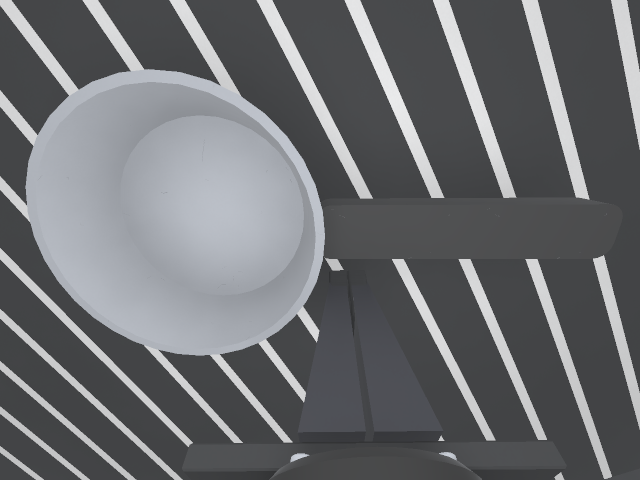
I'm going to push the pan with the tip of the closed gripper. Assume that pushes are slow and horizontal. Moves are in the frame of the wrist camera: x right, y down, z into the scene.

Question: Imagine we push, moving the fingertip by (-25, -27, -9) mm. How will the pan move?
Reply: It slides, and turns counterclockwise by about 10° (seen from above).

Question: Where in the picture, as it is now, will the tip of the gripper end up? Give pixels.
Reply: (293, 226)

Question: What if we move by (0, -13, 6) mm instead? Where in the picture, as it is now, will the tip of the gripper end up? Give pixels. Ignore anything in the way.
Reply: (345, 254)
